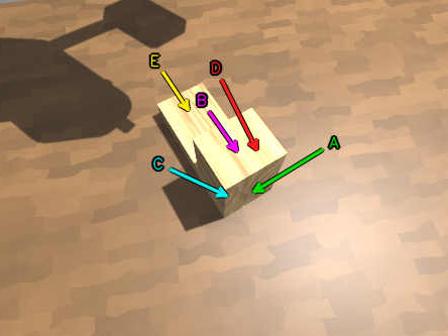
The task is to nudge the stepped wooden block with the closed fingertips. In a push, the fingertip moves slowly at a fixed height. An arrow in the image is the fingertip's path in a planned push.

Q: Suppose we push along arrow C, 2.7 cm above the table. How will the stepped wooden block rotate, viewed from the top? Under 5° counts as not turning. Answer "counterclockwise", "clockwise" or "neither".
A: counterclockwise
